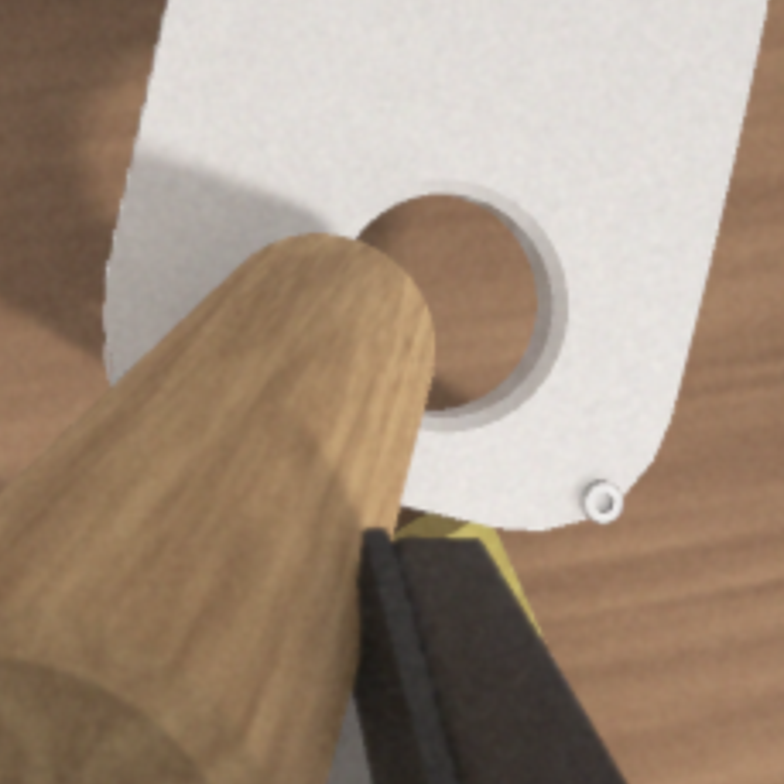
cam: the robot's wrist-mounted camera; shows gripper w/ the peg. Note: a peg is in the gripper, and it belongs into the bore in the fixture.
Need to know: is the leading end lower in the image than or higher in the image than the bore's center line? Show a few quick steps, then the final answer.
Leading end at (322, 343), bore at (447, 306)
Gap along the axis ≈ 4.7 mm
Pushed straight in, it lands at (315, 340)
Its miss has a component of 36.8 px toward the bottom of the picture
Scale that way ≈ 9.59 px/mm
Offset = 36.8 / 9.59 = 3.8 mm
Answer: lower
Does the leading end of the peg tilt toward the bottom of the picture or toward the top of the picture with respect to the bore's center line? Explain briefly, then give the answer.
Leading end at (322, 343)
50 mm back along its center line: (243, 479)
If it were straight, that would be at (426, 400)
The difference has a component of 84.9 px toward the bottom of the picture
At about 13.72 px/mm, that's 84.9 / 13.72 = 6.2 mm
Its back end leans asin(6.2 / 50) = 7° that way, so its leading end points toward the top of the picture
Answer: up
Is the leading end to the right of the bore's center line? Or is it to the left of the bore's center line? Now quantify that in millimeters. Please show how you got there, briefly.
Leading end at (322, 343), bore at (447, 306)
Gap along the axis ≈ 4.7 mm
Pushed straight in, it lands at (315, 340)
Its miss has a component of 130.8 px left
Scale that way ≈ 9.44 px/mm
Offset = 130.8 / 9.44 = 13.9 mm
Answer: left, 13.9 mm
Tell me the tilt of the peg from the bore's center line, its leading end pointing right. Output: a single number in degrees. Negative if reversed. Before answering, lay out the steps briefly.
Leading end at (322, 343)
50 mm back along its center line: (243, 479)
If it were straight, that would be at (426, 400)
The difference has a component of 175.9 px left
At about 13.64 px/mm, that's 175.9 / 13.64 = 12.9 mm
Its back end leans asin(12.9 / 50) = 15° that way, so its leading end points right
Answer: 15
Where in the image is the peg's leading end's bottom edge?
(321, 437)
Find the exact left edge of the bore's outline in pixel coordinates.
(335, 303)
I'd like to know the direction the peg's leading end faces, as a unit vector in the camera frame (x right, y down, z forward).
[0.27, -0.36, 0.89]
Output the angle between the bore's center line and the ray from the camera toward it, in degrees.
13 degrees
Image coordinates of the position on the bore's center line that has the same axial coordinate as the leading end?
(457, 309)
